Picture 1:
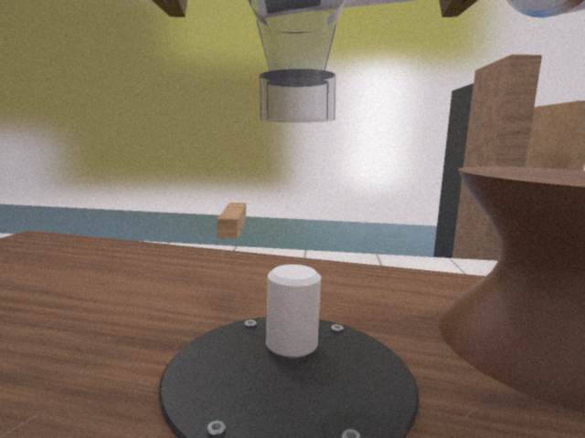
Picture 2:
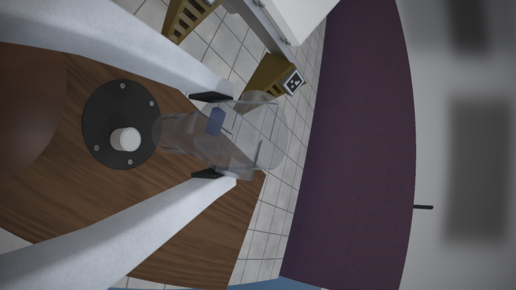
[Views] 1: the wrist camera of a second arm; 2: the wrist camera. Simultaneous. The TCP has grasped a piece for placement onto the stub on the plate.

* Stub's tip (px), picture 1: (294, 271)
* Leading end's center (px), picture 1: (297, 120)
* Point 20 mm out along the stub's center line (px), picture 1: (296, 222)
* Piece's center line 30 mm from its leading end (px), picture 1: (297, 30)
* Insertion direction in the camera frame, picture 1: [-0.03, 0.98, 0.21]
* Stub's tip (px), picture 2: (131, 139)
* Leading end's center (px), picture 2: (167, 133)
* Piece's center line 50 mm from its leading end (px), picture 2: (220, 134)
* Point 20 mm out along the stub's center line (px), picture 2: (141, 139)
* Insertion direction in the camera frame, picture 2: [-0.82, -0.02, 0.57]
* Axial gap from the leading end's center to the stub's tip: 57.7 mm
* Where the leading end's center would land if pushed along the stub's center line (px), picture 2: (133, 134)
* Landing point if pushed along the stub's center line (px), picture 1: (292, 275)
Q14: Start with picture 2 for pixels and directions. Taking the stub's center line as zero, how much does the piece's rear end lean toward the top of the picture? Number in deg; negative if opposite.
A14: -2
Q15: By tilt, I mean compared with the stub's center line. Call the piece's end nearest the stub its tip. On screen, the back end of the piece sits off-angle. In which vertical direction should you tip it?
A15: Up
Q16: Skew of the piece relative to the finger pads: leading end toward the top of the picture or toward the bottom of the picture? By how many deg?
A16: Up, 3°
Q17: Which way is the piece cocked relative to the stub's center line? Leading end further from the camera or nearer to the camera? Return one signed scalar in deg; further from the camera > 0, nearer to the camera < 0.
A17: -2
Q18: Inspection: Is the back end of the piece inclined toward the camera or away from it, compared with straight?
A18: The back end is inclined 2° away from the camera.
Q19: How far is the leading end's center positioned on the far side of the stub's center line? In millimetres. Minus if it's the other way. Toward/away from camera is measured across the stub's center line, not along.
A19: 2.5
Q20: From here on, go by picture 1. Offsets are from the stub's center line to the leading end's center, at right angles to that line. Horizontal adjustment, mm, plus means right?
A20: 0.8 mm
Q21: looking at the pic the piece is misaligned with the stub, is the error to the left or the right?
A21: to the left
